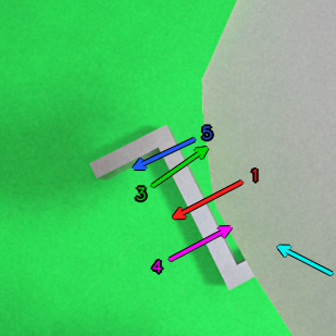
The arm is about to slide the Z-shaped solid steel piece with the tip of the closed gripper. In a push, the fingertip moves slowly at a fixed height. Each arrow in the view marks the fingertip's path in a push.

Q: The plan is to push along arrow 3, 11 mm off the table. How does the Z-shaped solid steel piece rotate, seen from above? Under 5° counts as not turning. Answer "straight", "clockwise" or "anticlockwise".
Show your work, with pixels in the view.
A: The push goes from (152, 185) to (205, 148).
In the view, it goes mostly right.
The center of mass is at (198, 205).
The push's line passes above the center of mass.
Pushing right, above the center of mass, turns it clockwise.
Answer: clockwise
